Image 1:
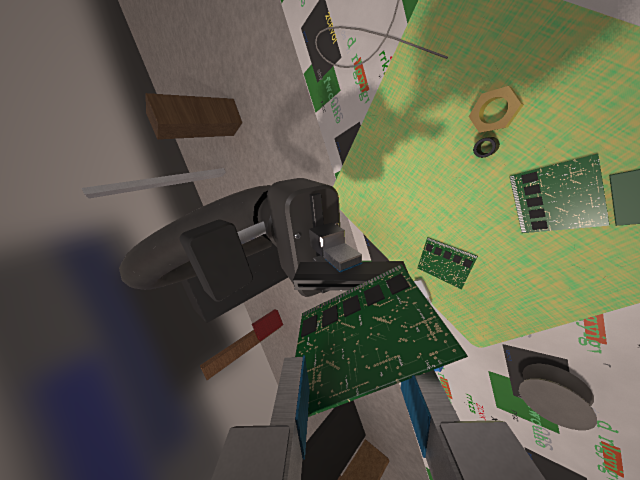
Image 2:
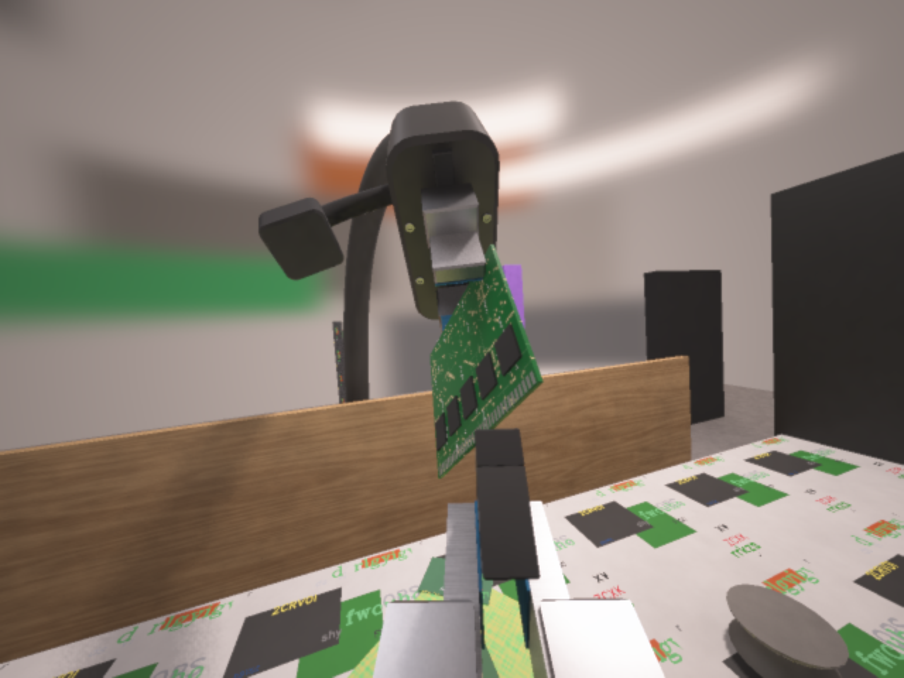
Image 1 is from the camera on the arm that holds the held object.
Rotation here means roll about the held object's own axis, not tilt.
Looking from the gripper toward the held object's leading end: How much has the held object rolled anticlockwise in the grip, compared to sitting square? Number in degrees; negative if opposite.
27

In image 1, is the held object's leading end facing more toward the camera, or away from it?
away
